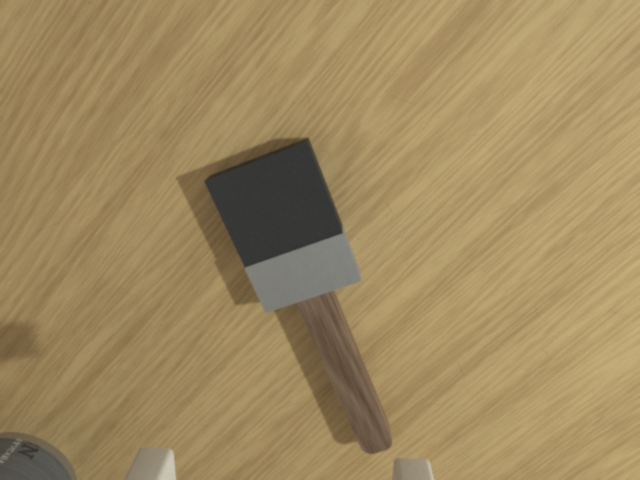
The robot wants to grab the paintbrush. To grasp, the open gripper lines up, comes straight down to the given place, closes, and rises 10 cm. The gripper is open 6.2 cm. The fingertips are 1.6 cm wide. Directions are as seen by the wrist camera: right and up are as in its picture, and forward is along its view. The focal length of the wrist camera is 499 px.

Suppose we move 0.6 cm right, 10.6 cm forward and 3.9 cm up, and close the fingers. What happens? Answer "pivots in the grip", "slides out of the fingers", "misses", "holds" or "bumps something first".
holds

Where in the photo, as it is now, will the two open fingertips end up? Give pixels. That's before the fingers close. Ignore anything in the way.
[248, 294] and [372, 299]
